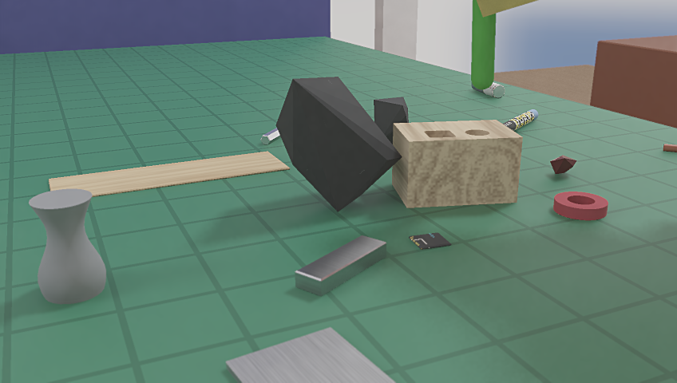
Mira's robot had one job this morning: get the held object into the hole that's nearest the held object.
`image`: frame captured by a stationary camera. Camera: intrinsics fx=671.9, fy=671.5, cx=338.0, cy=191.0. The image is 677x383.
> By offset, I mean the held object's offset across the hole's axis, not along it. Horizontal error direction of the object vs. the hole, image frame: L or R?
R
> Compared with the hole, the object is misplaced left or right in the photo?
Right
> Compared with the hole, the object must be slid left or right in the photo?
Left
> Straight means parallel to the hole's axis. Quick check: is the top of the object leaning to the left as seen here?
Yes.
